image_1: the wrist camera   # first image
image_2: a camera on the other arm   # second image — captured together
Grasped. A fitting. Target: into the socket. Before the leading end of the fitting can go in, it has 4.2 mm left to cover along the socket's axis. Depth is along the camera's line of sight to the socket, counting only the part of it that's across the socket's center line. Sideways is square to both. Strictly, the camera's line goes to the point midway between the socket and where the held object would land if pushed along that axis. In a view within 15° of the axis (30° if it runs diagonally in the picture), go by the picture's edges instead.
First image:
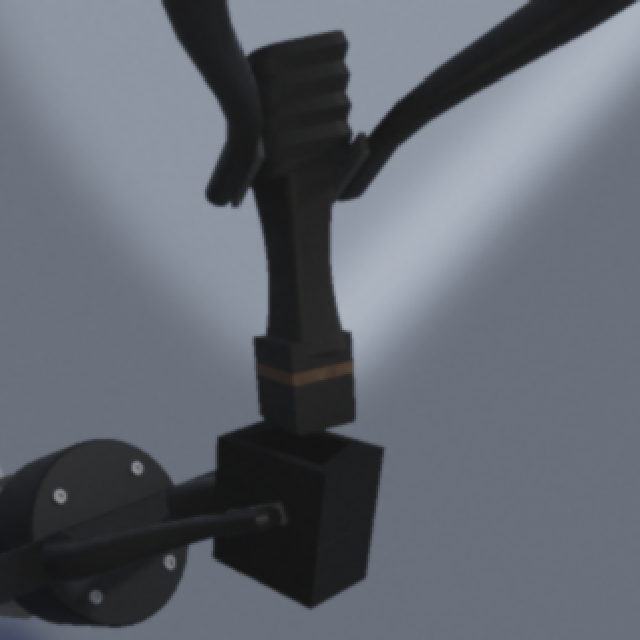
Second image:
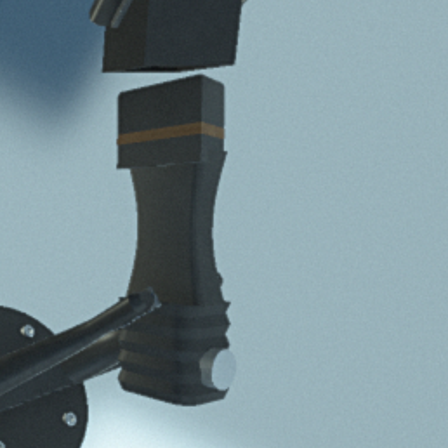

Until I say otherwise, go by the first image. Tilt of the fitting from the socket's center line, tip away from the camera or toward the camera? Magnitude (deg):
Toward, 6 degrees
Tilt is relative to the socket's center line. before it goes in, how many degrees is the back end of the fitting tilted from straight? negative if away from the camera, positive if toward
-6°
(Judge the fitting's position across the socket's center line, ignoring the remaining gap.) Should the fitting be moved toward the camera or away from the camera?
toward the camera
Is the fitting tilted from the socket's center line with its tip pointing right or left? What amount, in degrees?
Right, 8 degrees
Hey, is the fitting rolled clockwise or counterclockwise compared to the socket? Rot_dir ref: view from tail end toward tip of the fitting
Clockwise
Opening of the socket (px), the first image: (297,441)
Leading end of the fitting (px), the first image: (308,420)
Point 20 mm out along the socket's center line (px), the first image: (304,360)
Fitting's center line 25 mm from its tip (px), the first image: (301,316)
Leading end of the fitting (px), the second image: (176,86)
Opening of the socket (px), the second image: (162,69)
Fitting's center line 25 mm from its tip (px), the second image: (174,183)
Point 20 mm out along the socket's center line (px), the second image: (155,147)
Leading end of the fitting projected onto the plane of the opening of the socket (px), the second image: (177,69)
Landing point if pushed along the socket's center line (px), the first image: (306,436)
